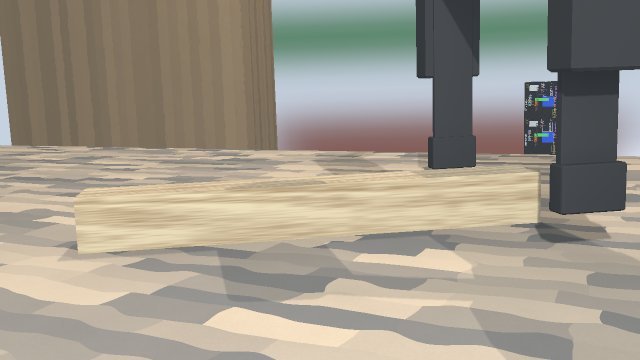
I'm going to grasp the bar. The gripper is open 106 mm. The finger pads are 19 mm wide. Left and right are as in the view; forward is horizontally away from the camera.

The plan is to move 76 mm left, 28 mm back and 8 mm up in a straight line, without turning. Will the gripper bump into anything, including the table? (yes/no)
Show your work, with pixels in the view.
Path of the gripper's tip: (504, 184) to (314, 180)
Height above the table: 14 mm to 22 mm
Nothing is in the way.
Answer: no
